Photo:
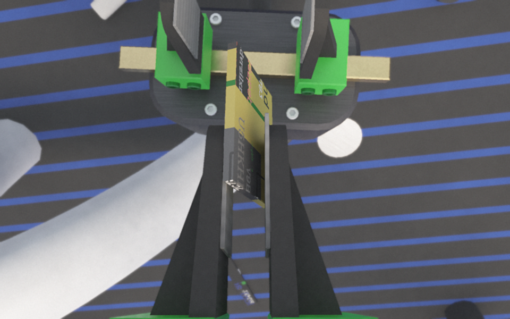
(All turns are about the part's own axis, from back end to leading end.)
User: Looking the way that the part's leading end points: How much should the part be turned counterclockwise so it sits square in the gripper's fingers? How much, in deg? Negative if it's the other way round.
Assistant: -20
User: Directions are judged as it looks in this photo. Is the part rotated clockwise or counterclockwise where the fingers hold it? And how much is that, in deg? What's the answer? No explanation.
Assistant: Counterclockwise, 20 degrees
